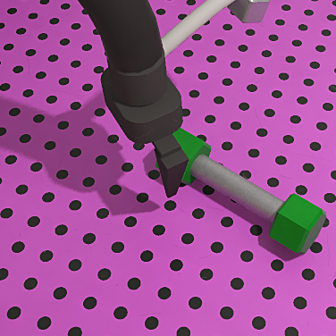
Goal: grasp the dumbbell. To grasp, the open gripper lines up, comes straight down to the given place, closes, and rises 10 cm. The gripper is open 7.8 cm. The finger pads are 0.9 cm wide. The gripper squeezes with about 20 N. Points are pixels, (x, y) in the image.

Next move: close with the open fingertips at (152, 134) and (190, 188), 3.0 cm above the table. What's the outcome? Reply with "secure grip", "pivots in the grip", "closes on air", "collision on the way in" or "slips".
slips
